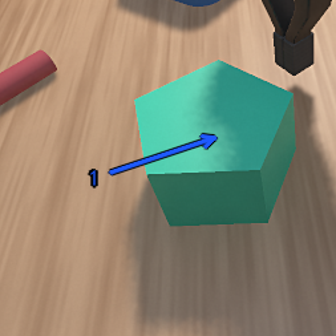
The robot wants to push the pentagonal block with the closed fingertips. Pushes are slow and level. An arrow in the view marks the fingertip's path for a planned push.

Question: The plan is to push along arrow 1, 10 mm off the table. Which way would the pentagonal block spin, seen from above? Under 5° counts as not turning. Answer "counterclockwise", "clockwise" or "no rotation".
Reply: clockwise
